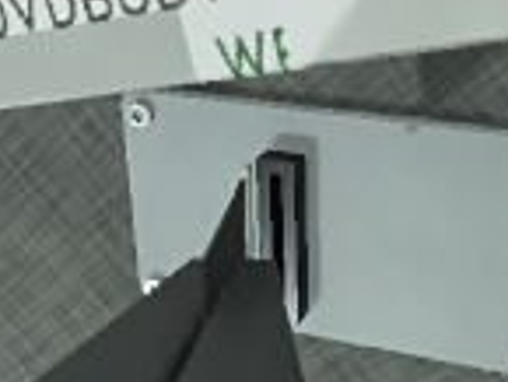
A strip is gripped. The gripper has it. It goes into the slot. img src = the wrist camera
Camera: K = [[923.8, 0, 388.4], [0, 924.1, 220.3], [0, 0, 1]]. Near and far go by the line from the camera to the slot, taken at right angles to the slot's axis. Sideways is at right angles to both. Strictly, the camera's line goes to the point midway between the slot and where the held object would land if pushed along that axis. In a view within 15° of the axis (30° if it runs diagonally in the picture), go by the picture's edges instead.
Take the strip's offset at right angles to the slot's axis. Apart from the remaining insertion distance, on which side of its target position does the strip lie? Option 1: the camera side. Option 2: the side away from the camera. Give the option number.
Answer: 1
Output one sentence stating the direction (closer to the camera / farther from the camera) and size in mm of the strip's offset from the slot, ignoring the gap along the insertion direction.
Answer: The strip is 13.4 mm closer to the camera.
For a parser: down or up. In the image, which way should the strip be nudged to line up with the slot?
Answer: down
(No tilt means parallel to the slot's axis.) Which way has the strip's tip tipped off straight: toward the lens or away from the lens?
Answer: Away from the lens, by 18°.
